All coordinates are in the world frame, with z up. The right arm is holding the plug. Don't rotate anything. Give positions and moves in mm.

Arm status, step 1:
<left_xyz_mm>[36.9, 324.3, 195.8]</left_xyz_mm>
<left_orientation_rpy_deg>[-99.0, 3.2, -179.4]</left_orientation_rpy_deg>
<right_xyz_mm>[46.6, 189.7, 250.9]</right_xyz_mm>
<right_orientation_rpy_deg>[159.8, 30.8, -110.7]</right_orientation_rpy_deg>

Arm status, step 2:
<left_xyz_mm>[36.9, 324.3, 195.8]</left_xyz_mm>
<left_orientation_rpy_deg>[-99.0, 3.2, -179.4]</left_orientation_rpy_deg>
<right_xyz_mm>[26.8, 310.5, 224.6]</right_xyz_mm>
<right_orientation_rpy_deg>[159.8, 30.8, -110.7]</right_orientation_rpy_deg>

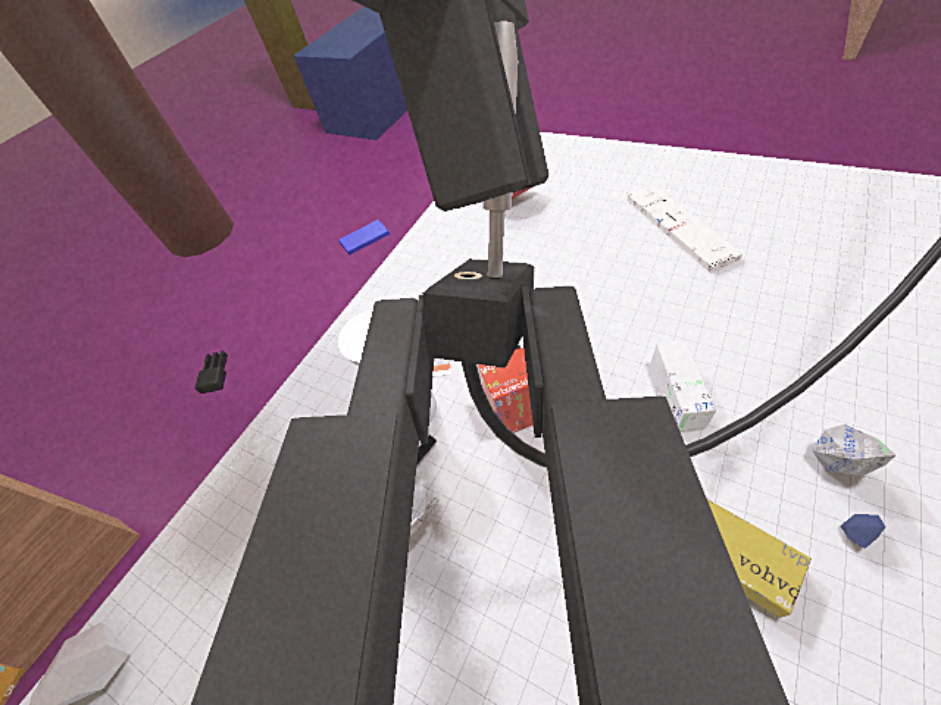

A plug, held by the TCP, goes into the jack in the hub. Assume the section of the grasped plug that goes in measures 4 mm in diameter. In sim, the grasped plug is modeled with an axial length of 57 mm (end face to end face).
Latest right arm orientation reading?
[159.8, 30.8, -110.7]
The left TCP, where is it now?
[36.9, 324.3, 195.8]
